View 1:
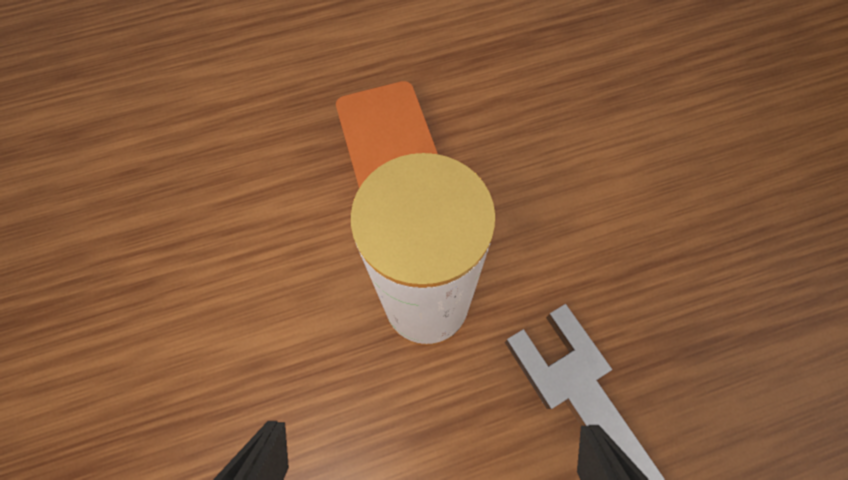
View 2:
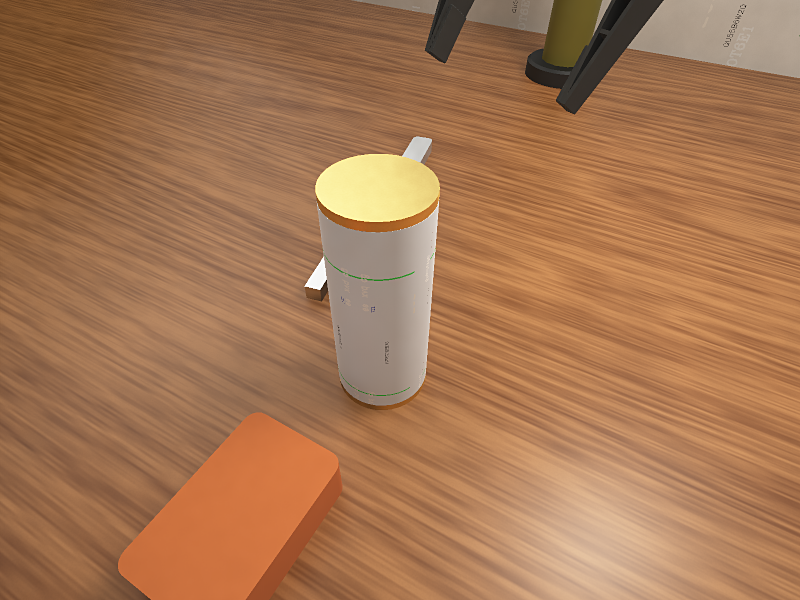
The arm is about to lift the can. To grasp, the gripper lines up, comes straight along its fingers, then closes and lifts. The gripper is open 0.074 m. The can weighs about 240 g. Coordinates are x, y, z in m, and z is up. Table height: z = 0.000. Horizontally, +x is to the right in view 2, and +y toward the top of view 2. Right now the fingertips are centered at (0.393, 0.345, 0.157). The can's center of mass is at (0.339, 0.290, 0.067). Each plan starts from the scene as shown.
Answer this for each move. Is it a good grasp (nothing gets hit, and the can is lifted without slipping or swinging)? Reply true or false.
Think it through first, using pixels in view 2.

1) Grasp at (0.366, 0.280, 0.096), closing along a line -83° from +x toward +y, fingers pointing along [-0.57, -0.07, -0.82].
Open fingertips: (422, 221) and (451, 326)
Their height above the table: 0.096 m
Way in: clear.
The fingers overlap it by 0.012 m from their tips.
They meet a corner or a slope.
That's too steep for friction to hold.
Answer: false

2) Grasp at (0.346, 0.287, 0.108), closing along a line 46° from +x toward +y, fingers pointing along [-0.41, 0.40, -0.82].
Open fingertips: (331, 276) and (445, 204)
Their height above the table: 0.108 m
Way in: clear.
The fingers overlap it by 0.032 m from their tips.
Width at the pads: 0.052 m
Once gripped, the pads press on it about 5° from head-on.
Weight: about 240 g
Center of mass: (380, 296)
The pads can hold that.
Answer: true
